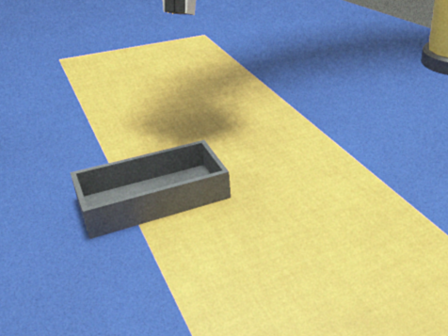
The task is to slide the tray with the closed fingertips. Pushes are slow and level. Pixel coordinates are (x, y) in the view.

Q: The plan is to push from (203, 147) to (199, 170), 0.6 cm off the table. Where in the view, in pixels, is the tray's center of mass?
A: (152, 189)

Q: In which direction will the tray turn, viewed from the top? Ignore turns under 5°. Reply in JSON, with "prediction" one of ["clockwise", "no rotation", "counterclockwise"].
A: {"prediction": "clockwise"}
